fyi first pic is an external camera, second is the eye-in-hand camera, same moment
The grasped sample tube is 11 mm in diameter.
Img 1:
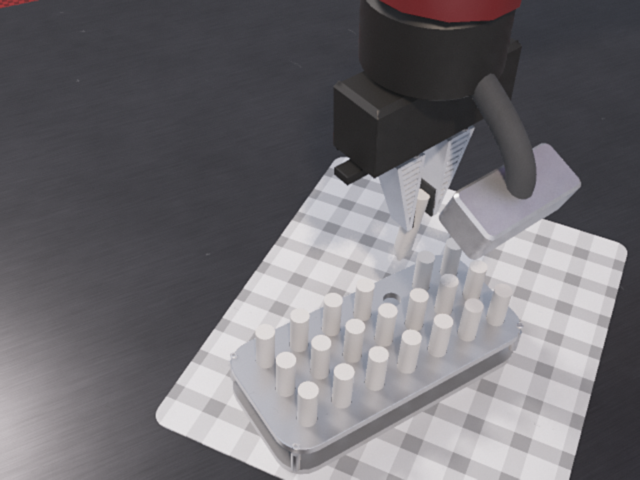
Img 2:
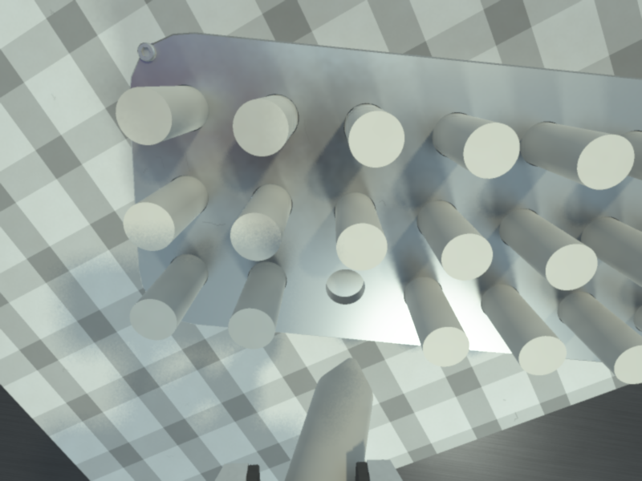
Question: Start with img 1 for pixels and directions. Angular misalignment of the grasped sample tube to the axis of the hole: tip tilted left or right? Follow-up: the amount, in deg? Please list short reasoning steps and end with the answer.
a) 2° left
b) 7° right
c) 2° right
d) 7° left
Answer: Tip at (398, 259)
30 mm back along its center line: (411, 219)
If it were straight, that would be at (404, 223)
The difference has a component of 6.8 px right
At about 1.76 px/mm, that's 6.8 / 1.76 = 3.9 mm
Its back end leans asin(3.9 / 30) = 7° that way, so its tip points left
Final answer: d

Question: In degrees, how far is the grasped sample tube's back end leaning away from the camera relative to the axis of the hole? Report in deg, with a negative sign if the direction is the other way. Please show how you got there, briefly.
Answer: If it were straight, the grasped sample tube would be seen about 44° from end-on
It's seen about 53° from end-on
Its back end leans 53 - 44 = 9° farther from the camera, so its tip points closer to the camera
Final answer: 9

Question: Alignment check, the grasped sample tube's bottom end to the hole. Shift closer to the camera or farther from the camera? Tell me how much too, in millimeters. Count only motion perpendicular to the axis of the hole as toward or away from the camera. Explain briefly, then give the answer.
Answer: Img 1: tip at (398, 259), hole at (391, 299)
Img 2: tip at (351, 363), hole at (345, 287)
Let g be the gap along the axis, d the offset away from img 1's camera, and s the offset to the right in img 1
s ≈ 0.5 mm
In img 1 it looks 24.2 mm out along the axis: 0.66 g + 0.75 d = 24.2
In img 2 it looks 0.1 mm across the axis (right is positive): -0.8 d - 0.6 s = 0.1
Solving: g = 37.2 mm, d = -0.5 mm
Final answer: Farther, 0.5 mm
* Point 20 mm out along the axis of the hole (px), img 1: (395, 278)
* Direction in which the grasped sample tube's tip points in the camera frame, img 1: [-0.19, 0.77, 0.61]
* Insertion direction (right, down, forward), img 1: [-0.04, 0.71, 0.71]
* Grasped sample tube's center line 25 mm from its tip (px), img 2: (329, 458)
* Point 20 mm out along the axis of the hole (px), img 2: (348, 323)
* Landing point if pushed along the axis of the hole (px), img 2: (345, 285)
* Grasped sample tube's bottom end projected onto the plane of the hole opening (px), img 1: (392, 300)
